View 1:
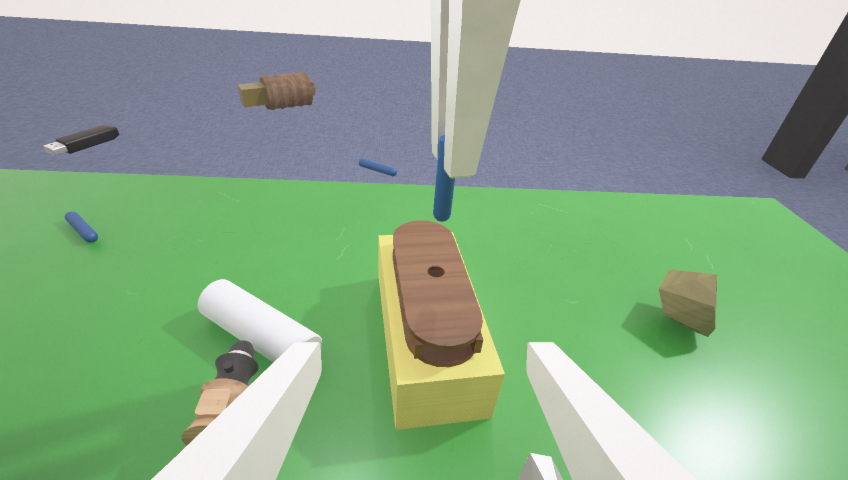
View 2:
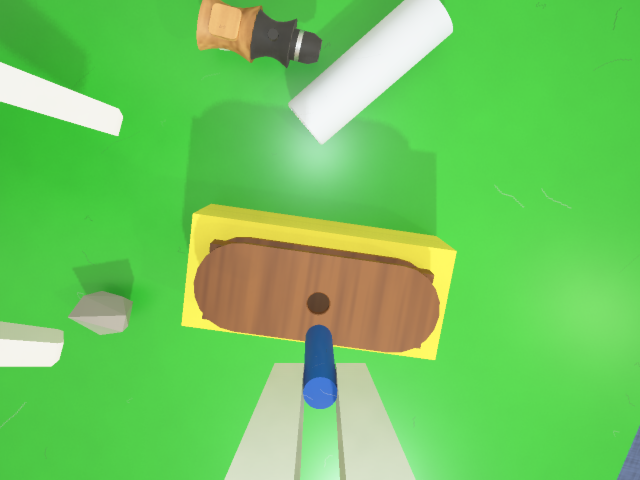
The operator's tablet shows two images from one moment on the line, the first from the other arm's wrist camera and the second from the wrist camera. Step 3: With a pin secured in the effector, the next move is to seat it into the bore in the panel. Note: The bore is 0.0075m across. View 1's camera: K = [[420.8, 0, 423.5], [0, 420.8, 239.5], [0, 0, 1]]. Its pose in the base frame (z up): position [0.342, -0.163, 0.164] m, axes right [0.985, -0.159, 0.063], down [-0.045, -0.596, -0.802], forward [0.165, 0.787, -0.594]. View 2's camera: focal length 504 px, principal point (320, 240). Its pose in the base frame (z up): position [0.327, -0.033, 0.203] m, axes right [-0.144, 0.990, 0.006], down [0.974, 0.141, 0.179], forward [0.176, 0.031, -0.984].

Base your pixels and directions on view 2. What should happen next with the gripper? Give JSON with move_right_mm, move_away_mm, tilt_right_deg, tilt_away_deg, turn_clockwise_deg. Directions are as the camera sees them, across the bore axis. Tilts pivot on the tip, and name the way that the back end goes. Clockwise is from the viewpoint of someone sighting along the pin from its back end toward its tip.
{"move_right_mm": 0.0, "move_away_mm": 0.0, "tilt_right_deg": 0, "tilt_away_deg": 0, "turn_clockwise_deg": 0}
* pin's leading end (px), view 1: (441, 220)
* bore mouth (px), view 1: (435, 271)
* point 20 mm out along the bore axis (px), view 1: (439, 234)
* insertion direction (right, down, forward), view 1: [-0.06, 0.80, 0.59]
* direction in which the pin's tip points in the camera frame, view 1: [-0.06, 0.81, 0.59]
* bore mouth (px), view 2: (318, 303)
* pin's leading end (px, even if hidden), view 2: (318, 333)
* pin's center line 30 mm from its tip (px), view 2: (320, 383)
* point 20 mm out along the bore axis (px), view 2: (318, 324)
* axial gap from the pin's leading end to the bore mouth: 27.2 mm
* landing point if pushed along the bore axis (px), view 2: (318, 303)
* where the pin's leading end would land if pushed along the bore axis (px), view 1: (435, 271)
